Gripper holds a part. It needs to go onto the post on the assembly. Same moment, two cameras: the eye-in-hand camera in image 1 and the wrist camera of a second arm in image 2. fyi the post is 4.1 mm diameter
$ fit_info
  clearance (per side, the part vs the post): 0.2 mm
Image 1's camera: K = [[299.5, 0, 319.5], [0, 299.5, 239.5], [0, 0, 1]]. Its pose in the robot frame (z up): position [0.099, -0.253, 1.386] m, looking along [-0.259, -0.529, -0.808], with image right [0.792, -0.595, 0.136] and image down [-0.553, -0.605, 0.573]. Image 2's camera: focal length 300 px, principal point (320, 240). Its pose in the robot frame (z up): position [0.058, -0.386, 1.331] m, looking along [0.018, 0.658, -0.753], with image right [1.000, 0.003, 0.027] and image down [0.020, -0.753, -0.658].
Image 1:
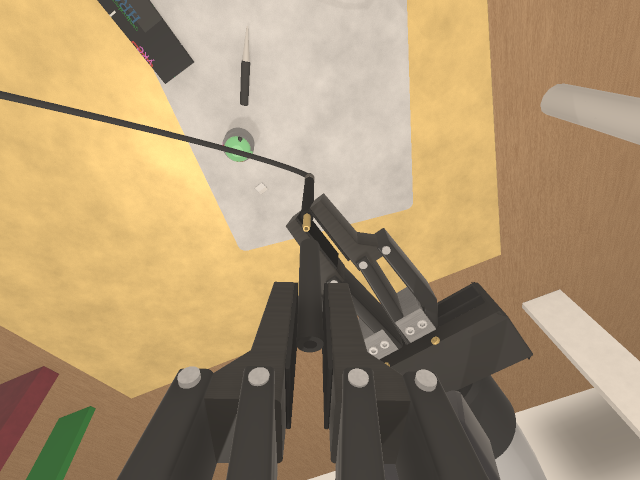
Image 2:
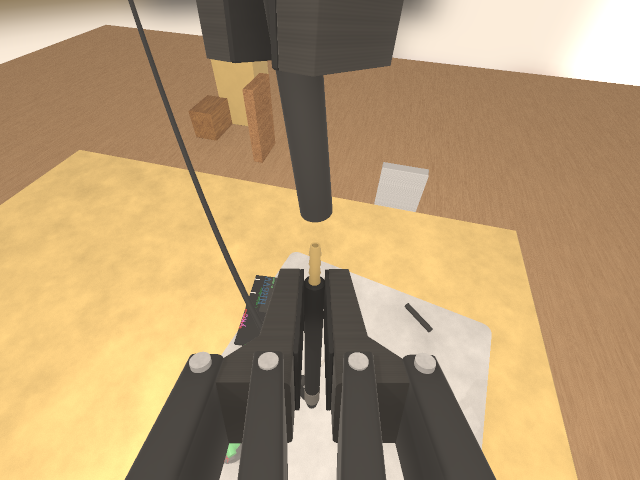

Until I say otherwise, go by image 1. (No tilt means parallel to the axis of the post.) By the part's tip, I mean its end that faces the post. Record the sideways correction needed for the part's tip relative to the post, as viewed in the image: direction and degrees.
Right, 2°
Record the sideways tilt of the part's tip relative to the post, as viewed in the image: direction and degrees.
Left, 2°
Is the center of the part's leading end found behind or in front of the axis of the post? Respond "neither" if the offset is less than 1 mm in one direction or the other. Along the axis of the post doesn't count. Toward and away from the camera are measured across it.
Behind
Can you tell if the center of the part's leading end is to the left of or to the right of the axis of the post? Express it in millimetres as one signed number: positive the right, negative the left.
2
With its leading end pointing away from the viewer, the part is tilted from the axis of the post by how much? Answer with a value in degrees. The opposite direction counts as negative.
-11
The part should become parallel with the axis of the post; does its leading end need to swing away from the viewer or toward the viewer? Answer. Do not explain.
Away
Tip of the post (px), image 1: (306, 228)
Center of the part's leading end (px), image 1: (309, 245)
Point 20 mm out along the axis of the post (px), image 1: (305, 247)
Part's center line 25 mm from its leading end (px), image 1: (309, 284)
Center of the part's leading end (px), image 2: (316, 212)
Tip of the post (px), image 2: (315, 245)
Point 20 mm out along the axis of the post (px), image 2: (316, 188)
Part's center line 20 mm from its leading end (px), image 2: (308, 146)
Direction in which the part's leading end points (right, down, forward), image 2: [0.08, 0.68, 0.73]
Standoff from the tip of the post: 14 mm
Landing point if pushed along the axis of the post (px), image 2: (315, 251)
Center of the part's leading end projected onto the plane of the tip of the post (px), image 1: (310, 232)
